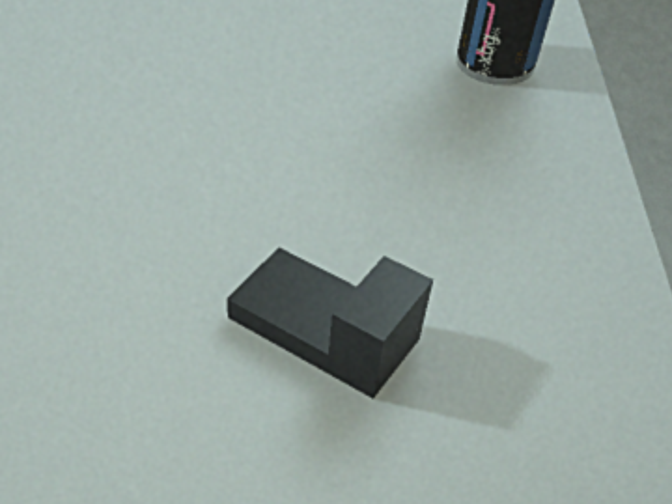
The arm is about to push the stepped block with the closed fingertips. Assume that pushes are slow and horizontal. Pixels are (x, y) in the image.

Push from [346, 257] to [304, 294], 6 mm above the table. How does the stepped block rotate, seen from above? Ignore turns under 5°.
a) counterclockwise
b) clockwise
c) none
a
